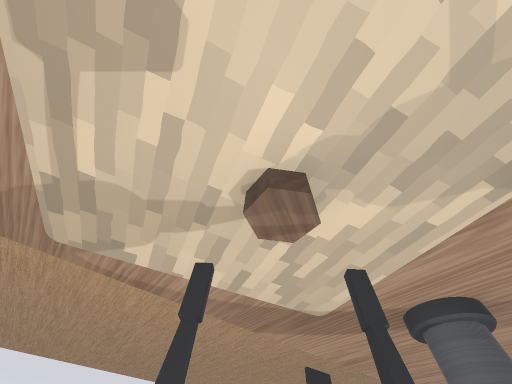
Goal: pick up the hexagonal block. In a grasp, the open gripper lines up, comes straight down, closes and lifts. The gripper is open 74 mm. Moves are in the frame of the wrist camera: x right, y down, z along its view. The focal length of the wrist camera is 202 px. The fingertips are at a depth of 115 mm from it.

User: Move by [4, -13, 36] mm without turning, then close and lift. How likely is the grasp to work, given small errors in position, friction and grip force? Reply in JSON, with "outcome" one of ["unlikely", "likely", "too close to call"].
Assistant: {"outcome": "too close to call"}

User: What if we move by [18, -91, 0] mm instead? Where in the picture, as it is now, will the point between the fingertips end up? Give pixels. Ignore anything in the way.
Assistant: [310, 109]

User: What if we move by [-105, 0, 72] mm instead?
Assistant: [155, 239]

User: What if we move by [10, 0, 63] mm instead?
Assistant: [282, 242]

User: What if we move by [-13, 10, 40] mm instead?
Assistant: [256, 262]

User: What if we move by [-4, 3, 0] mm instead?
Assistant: [271, 275]

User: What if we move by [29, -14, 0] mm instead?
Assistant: [330, 244]

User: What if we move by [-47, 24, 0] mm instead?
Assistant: [195, 311]

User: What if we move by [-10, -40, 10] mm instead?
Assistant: [260, 199]
